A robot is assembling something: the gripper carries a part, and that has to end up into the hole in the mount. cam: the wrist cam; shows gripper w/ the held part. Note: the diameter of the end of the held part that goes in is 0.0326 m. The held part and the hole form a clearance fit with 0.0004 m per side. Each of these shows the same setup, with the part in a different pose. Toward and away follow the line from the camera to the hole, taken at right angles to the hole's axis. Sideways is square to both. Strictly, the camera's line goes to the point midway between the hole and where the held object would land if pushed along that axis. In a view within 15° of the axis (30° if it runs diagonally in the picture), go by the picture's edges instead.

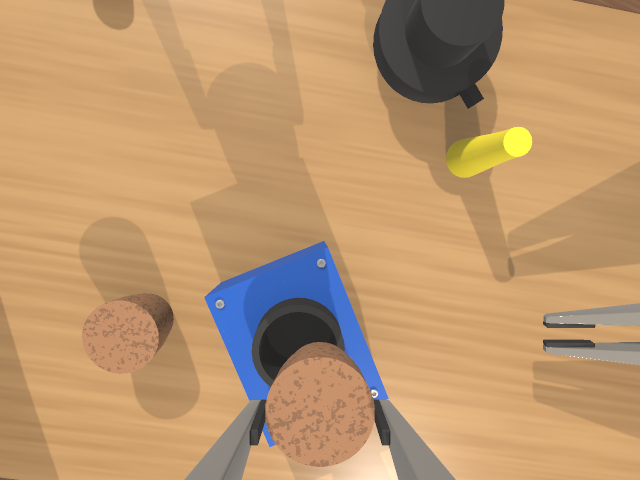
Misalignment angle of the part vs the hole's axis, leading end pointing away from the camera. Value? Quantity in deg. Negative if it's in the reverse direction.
5
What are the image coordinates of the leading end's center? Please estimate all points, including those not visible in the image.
(320, 376)

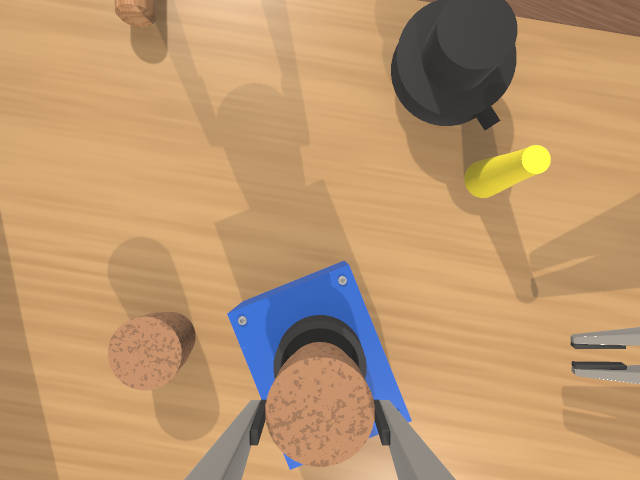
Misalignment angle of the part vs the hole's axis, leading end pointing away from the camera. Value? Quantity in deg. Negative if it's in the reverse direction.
0
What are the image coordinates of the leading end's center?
(320, 376)

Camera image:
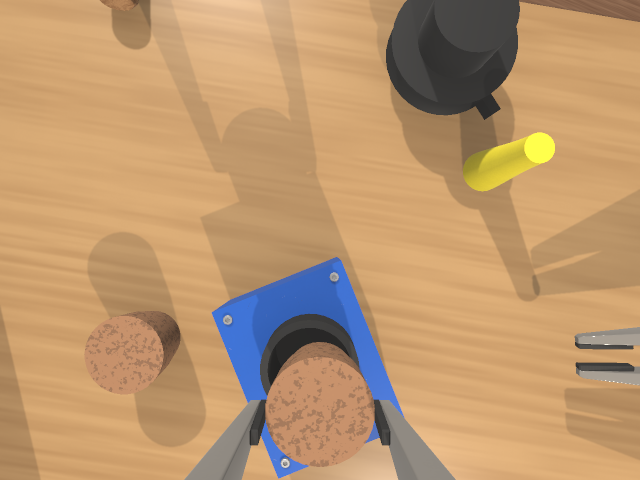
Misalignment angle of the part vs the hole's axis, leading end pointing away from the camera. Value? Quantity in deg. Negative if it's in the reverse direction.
0
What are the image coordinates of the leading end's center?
(320, 376)

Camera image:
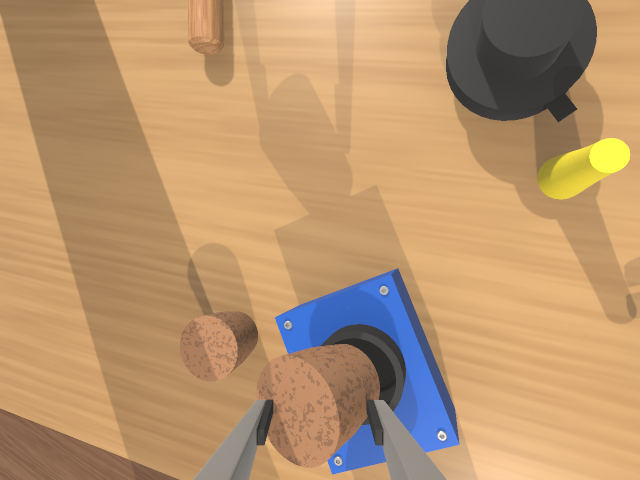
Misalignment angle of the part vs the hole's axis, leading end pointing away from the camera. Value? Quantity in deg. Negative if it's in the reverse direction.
-11
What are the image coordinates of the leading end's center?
(348, 379)

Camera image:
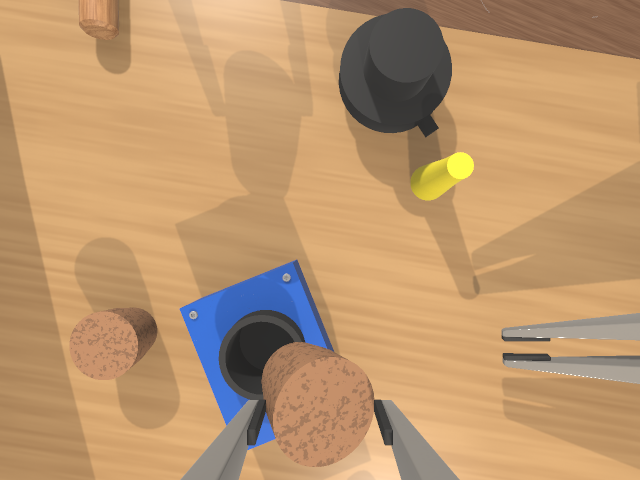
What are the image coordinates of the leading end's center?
(296, 376)

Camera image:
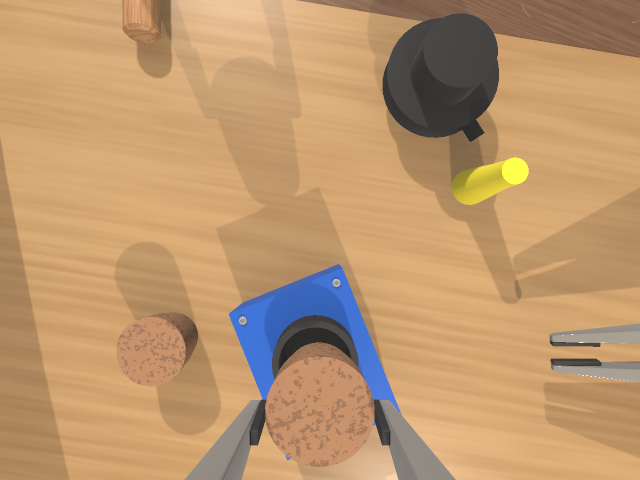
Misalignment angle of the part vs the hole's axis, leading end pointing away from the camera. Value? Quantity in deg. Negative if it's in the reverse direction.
0
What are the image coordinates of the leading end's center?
(318, 377)

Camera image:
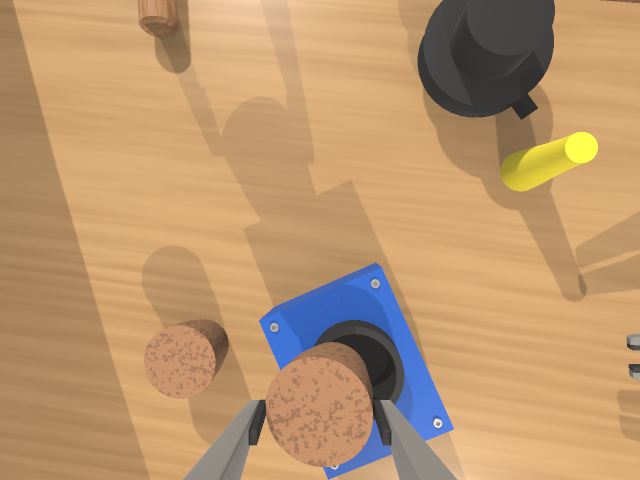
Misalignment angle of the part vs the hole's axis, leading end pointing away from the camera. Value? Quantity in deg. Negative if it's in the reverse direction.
0
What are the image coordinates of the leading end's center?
(333, 376)

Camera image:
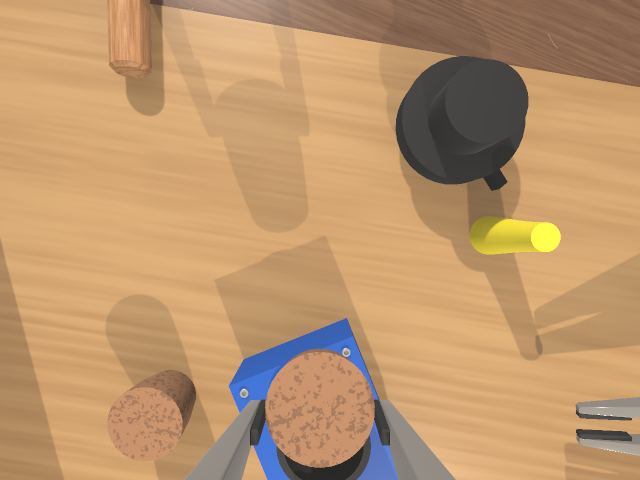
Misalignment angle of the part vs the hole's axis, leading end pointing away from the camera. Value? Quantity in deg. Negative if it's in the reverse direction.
10
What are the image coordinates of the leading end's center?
(319, 385)
